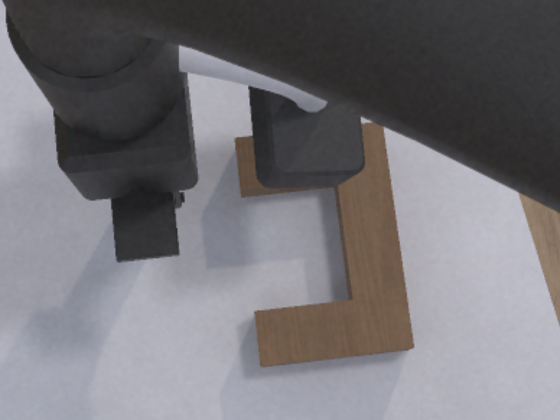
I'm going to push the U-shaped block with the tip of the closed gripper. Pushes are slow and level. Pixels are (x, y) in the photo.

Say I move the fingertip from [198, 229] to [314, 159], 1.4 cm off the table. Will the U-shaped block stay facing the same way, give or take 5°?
No.
